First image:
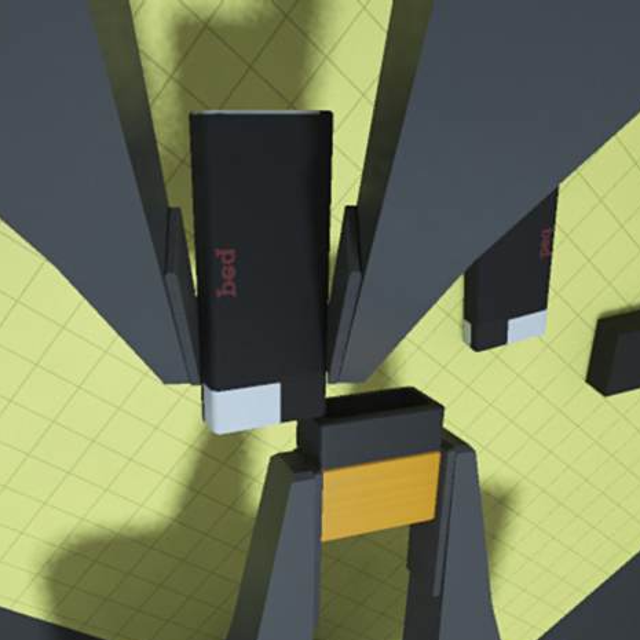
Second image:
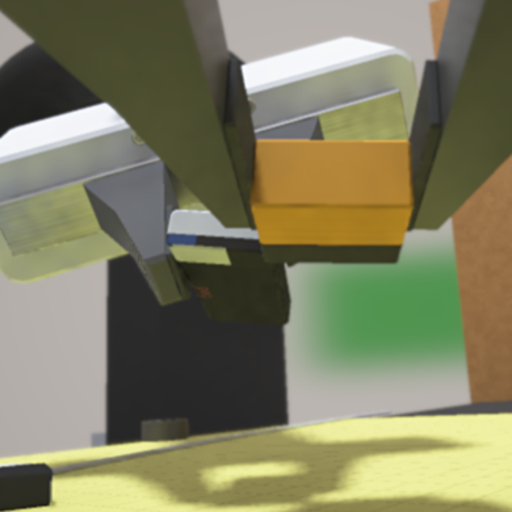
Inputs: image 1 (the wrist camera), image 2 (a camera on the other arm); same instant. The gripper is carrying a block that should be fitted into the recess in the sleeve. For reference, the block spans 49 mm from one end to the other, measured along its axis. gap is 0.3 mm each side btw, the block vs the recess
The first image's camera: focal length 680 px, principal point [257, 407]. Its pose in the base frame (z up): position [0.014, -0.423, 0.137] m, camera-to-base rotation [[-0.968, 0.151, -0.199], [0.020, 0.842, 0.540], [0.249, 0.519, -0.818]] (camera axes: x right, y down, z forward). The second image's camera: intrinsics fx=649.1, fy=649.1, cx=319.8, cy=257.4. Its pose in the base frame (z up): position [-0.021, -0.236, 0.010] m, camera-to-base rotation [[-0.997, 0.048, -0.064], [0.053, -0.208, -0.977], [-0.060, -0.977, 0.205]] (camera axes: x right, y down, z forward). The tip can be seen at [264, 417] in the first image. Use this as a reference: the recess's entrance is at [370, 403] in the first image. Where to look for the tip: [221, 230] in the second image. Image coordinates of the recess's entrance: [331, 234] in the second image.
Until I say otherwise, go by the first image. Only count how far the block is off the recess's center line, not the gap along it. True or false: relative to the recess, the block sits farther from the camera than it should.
False
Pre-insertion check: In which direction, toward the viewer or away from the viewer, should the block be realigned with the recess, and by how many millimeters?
Away from the viewer, 9.4 mm
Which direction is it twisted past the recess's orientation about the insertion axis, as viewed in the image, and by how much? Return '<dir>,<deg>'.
counterclockwise,4
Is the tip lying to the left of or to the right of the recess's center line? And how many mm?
18.8 mm left
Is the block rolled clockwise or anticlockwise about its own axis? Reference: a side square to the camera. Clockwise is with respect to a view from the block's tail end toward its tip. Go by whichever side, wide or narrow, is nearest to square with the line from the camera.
Anticlockwise
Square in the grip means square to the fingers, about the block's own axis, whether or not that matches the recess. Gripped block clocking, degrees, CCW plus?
+23°
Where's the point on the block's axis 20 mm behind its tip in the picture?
[263, 304]
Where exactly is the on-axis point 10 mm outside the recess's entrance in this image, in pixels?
[373, 351]
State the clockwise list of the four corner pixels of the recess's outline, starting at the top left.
[307, 402], [409, 388], [433, 403], [326, 419]
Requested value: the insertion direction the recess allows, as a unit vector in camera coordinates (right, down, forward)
[0.01, 0.93, 0.38]
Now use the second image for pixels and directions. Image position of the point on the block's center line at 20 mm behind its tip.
[235, 268]
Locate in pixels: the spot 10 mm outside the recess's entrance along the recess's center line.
[331, 254]
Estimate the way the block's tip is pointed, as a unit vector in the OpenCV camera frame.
[-0.01, -0.38, -0.93]
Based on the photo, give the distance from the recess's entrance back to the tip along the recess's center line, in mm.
0.6
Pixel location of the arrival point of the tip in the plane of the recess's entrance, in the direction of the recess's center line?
[221, 229]
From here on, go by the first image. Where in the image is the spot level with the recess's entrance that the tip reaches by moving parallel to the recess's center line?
[264, 420]
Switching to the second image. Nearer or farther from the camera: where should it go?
nearer
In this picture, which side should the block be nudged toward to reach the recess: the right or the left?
It should be nudged toward the right.
